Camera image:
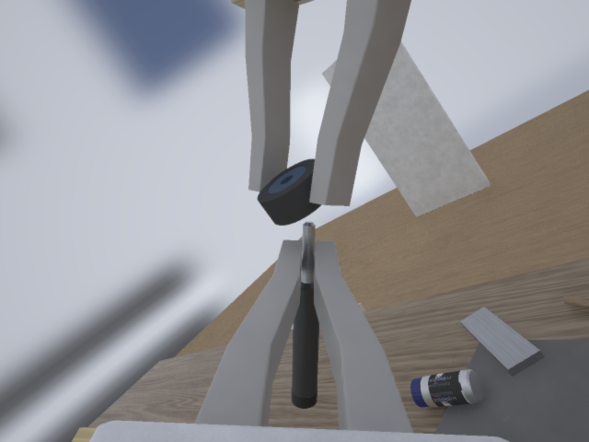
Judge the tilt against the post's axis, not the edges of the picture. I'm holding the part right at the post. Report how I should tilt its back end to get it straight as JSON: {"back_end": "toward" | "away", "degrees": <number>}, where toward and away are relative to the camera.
{"back_end": "away", "degrees": 16}
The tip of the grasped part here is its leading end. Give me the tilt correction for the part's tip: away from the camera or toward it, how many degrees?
Toward the camera, 16°
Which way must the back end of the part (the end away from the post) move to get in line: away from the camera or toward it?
Away from the camera
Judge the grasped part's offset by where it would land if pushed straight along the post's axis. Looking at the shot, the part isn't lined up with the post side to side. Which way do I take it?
Right
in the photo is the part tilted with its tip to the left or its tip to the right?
right
